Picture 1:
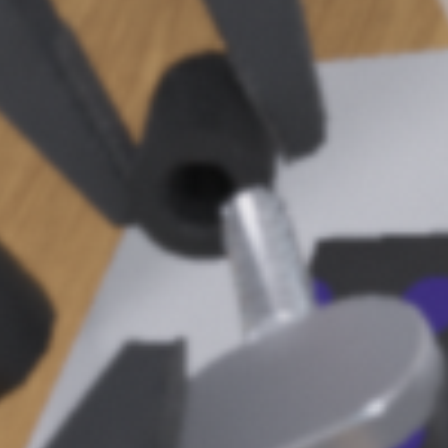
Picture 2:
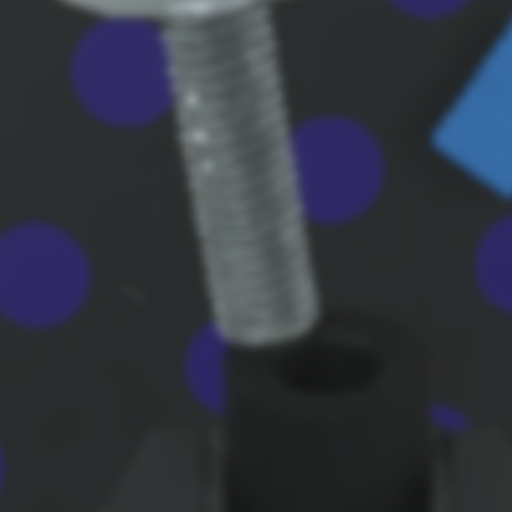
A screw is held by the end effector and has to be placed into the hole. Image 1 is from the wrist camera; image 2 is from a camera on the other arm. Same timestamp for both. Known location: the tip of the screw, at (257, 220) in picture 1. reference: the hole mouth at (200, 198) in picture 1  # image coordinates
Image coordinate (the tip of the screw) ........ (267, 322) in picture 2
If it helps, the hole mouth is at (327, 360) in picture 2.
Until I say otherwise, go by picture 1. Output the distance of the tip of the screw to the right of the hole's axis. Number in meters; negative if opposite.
0.0081

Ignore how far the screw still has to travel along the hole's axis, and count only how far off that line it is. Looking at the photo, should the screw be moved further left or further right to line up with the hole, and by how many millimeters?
Further left, 8.1 mm

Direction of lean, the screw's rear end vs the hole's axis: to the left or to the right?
Right

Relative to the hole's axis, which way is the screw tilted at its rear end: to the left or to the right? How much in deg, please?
Right, 9°

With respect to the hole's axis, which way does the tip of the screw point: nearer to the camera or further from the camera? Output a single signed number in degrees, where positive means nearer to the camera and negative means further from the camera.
-1

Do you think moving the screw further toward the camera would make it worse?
No

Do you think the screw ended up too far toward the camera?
No
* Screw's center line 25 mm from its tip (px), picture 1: (278, 314)
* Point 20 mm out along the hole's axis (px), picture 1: (188, 270)
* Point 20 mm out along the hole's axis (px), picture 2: (327, 167)
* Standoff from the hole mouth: 0.0008 m
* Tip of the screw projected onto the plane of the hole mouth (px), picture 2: (268, 329)
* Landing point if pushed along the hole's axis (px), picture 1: (257, 217)
